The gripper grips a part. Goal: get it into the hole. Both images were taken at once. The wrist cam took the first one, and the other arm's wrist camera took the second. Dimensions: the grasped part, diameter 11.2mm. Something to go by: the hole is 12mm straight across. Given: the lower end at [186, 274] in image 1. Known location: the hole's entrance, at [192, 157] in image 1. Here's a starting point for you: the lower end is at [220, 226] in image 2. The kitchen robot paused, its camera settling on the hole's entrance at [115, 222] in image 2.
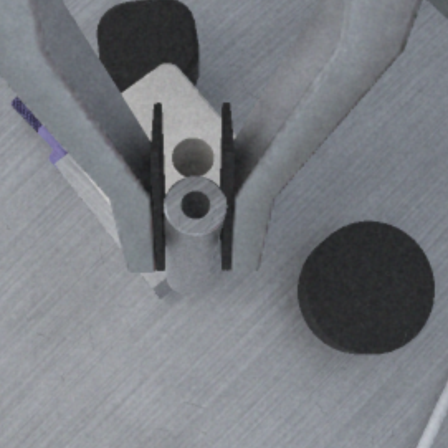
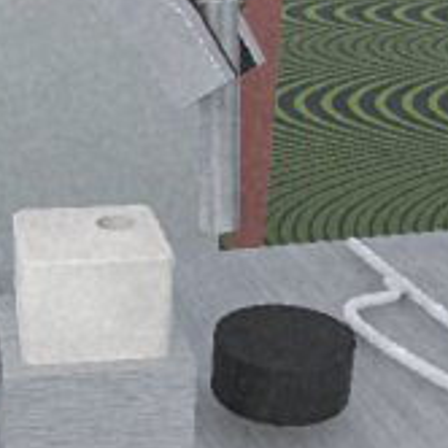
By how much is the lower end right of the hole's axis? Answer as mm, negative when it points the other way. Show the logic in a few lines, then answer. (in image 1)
Lower end at [186, 274], hole at [192, 157]
Gap along the axis ≈ 6.9 mm
Pushed straight in, it lands at [187, 276]
Its miss has a component of 5.4 px left
Scale that way ≈ 3.59 px/mm
Offset = 5.4 / 3.59 = 1.5 mm
Answer: -1.5

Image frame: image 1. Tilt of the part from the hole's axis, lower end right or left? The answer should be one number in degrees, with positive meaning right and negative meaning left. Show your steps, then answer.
Lower end at [186, 274]
50 mm back along its center line: [193, 222]
If it were straight, that would be at [184, 245]
The difference has a component of 9.2 px right
At about 5.19 px/mm, that's 9.2 / 5.19 = 1.8 mm
Its upper end leans asin(1.8 / 50) = 2° that way, so its lower end points left
Answer: -2

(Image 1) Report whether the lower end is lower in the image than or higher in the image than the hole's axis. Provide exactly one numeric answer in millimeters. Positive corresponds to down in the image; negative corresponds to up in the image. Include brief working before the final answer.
Lower end at [186, 274], hole at [192, 157]
Gap along the axis ≈ 6.9 mm
Pushed straight in, it lands at [187, 276]
Its miss has a component of 119.3 px down in the image
Scale that way ≈ 3.51 px/mm
Offset = 119.3 / 3.51 = 34.0 mm
Answer: 34.0

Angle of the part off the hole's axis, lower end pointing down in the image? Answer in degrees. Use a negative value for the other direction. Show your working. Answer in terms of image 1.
Lower end at [186, 274]
50 mm back along its center line: [193, 222]
If it were straight, that would be at [184, 245]
The difference has a component of 23.0 px up in the image
At about 5.1 px/mm, that's 23.0 / 5.1 = 4.5 mm
Its upper end leans asin(4.5 / 50) = 5° that way, so its lower end points down in the image
Answer: 5
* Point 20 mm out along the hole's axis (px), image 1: [192, 136]
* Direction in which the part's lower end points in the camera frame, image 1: [-0.06, 0.15, 0.99]
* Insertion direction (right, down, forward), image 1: [-0.02, 0.06, 1.00]
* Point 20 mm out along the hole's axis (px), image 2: [117, 157]
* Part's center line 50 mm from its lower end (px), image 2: [217, 43]
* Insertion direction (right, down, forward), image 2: [-0.04, 0.92, 0.40]
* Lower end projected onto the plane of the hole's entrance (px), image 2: [218, 249]

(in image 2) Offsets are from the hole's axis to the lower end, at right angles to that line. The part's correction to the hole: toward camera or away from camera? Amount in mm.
Away from camera, 16.7 mm.
